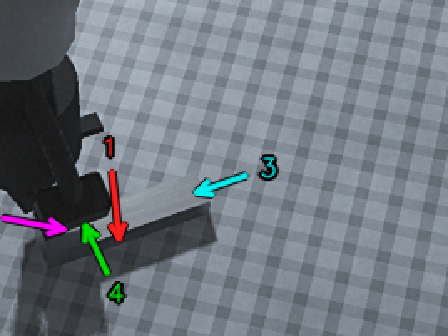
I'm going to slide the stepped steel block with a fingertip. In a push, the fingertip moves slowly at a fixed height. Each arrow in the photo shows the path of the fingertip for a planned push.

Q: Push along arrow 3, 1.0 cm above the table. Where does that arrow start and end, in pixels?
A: From (245, 175) to (197, 192)

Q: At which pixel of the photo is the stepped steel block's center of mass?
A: (105, 221)

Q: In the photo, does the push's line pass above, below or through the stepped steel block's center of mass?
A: Through it

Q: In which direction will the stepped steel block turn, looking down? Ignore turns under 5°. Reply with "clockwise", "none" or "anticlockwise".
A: none
